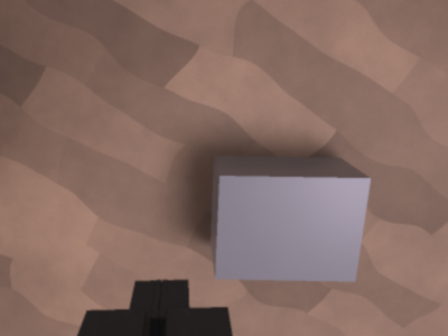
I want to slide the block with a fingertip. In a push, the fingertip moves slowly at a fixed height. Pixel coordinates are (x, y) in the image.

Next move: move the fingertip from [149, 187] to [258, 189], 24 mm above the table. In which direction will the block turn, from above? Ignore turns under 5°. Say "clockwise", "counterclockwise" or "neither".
clockwise
